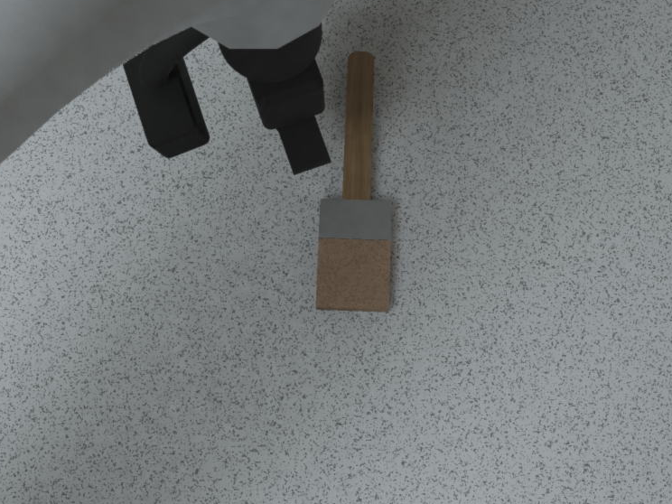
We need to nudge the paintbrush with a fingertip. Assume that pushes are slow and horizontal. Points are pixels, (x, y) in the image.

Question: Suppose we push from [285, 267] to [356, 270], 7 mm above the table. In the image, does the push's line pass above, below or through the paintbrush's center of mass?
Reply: Below it

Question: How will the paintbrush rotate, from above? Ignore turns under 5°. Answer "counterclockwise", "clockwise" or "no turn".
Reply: counterclockwise
